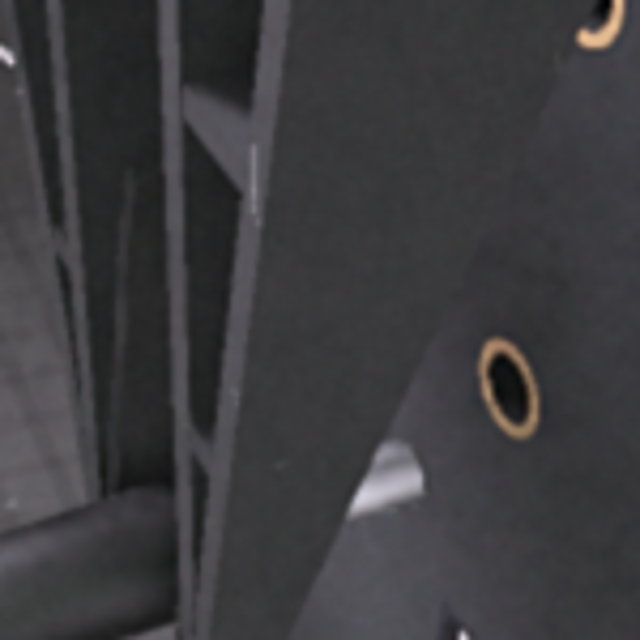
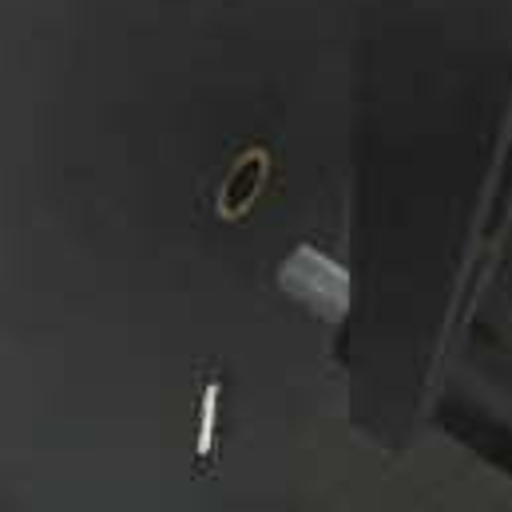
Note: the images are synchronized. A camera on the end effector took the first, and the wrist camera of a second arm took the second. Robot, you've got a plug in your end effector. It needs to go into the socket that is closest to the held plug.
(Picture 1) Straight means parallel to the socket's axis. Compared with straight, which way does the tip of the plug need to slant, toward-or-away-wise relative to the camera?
Away from the camera
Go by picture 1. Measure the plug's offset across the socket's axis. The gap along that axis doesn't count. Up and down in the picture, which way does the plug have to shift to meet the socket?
Up
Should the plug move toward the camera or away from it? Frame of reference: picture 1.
toward
